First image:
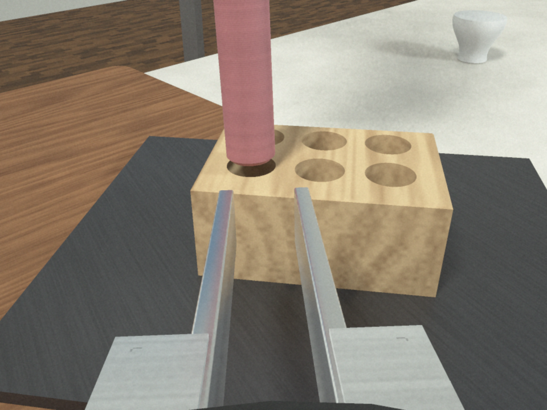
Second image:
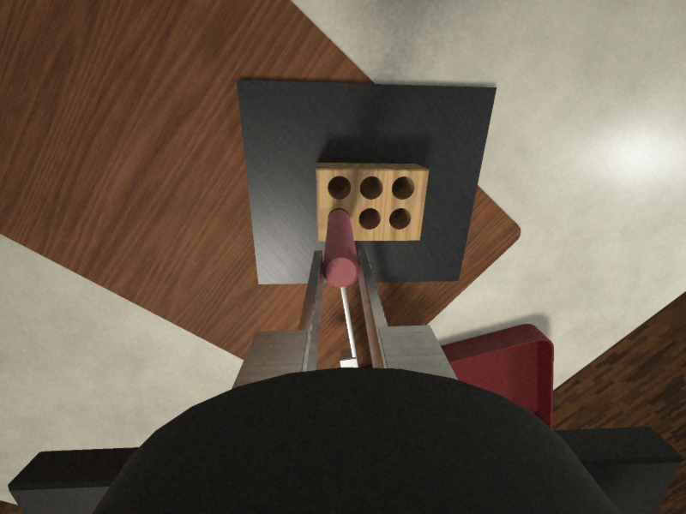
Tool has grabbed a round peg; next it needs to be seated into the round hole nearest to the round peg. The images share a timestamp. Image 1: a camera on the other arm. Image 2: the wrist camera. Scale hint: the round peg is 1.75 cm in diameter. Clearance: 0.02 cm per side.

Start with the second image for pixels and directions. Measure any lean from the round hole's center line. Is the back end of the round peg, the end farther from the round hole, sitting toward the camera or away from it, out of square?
Toward the camera
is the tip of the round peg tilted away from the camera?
yes
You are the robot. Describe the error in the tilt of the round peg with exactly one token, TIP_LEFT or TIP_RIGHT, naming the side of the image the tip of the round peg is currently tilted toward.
TIP_RIGHT
